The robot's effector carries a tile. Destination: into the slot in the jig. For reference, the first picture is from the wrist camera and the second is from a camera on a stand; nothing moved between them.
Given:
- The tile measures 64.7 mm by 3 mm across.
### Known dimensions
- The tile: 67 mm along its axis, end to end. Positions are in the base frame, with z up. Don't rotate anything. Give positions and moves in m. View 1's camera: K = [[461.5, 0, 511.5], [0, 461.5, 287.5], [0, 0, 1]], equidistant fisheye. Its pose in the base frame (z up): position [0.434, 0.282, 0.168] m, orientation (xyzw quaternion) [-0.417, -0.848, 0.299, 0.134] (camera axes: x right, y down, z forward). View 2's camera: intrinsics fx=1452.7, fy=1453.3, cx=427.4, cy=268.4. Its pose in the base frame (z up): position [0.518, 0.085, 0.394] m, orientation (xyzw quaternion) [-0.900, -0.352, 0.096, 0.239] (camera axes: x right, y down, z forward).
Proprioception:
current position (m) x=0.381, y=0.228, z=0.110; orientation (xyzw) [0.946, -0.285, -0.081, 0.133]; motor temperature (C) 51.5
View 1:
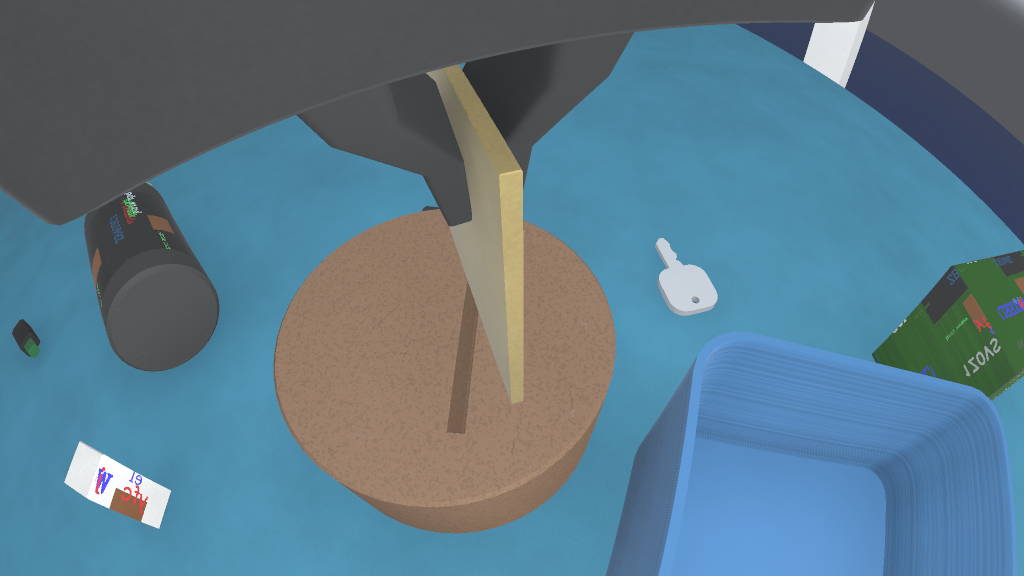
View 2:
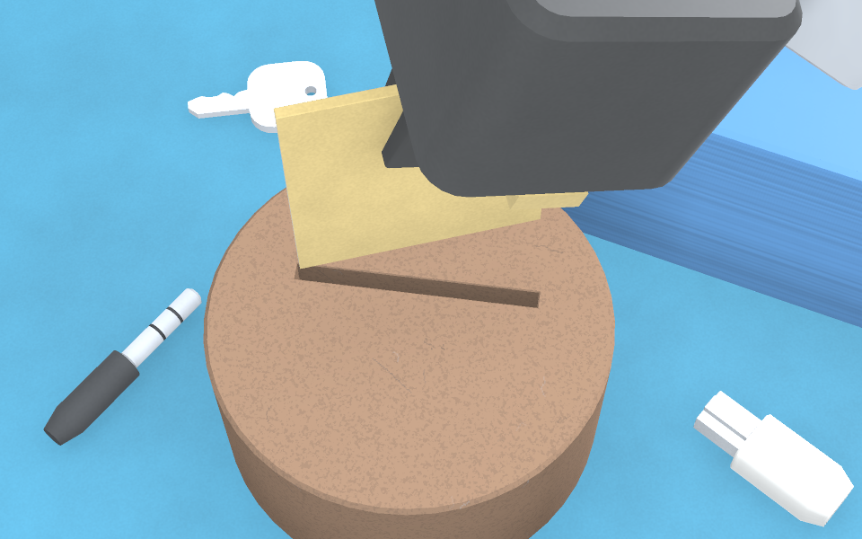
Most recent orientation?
[0.946, -0.285, -0.081, 0.133]
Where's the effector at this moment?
x=0.381, y=0.228, z=0.110
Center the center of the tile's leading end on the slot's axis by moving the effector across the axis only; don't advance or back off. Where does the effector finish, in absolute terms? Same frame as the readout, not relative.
x=0.383, y=0.224, z=0.110
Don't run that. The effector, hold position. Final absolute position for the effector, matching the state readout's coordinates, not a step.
x=0.381, y=0.228, z=0.110
